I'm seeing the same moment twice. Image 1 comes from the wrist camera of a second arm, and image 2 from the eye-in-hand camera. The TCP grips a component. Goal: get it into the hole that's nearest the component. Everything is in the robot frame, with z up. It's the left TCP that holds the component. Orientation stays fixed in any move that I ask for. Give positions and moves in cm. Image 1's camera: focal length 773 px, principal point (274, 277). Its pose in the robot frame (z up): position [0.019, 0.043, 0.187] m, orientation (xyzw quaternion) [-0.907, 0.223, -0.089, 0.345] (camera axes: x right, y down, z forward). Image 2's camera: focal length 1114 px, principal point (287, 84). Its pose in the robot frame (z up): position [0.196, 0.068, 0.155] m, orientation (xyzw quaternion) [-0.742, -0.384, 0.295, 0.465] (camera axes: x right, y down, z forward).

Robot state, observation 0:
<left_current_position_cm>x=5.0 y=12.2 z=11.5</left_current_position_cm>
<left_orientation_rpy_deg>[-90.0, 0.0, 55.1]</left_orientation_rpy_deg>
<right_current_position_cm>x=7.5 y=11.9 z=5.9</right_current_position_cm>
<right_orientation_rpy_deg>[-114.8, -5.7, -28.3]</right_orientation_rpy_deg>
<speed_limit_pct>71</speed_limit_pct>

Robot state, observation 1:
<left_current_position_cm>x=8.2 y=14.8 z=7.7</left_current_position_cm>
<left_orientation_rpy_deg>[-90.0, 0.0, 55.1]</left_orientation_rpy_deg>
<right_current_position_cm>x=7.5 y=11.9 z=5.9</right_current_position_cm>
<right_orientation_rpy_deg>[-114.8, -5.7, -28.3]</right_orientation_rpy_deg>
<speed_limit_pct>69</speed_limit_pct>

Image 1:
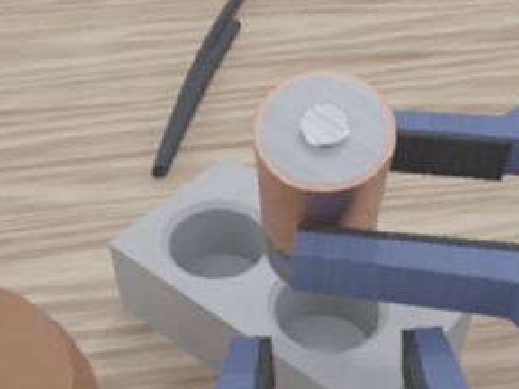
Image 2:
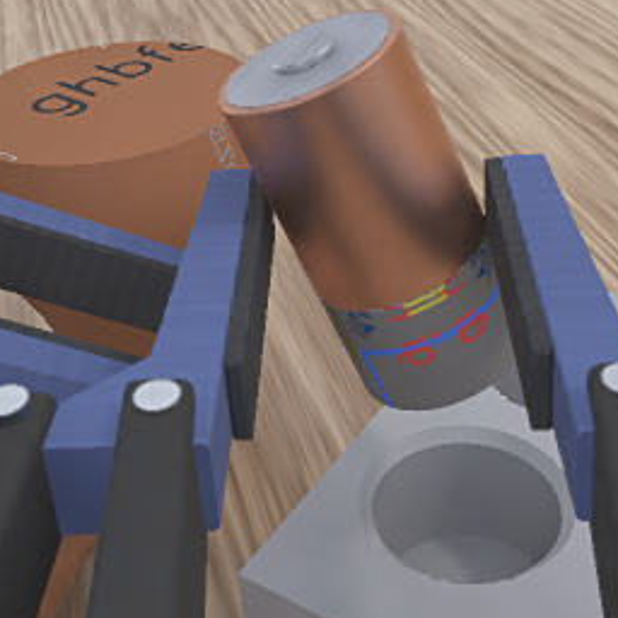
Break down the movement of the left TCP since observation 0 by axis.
x=3.2 y=2.6 z=-3.8

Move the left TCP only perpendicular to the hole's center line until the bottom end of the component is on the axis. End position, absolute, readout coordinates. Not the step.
x=8.6 y=14.8 z=7.7

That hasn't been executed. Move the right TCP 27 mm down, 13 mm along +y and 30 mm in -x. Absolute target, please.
x=4.5 y=13.2 z=3.2
